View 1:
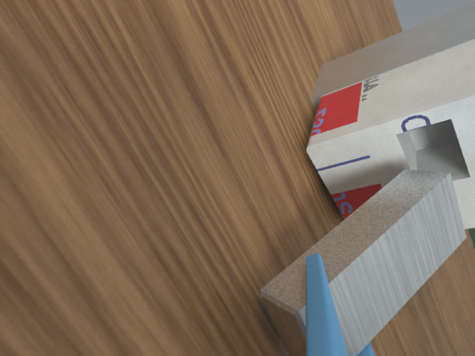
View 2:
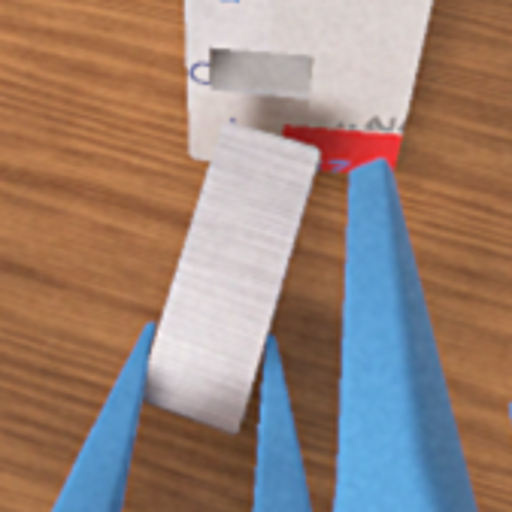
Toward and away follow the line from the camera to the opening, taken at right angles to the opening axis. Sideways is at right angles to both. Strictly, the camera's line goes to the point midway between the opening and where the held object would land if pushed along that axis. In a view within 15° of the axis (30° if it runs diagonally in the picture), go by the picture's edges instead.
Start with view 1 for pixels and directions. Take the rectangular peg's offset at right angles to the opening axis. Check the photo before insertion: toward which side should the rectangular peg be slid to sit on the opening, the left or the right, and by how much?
The right, 0.7 mm

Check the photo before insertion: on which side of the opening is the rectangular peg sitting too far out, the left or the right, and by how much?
The left, 0.7 mm

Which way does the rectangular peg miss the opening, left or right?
left

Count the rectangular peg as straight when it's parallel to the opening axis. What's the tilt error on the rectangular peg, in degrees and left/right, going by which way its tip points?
32° right

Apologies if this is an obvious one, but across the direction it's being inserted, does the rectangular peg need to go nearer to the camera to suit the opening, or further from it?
nearer

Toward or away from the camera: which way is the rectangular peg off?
Away from the camera
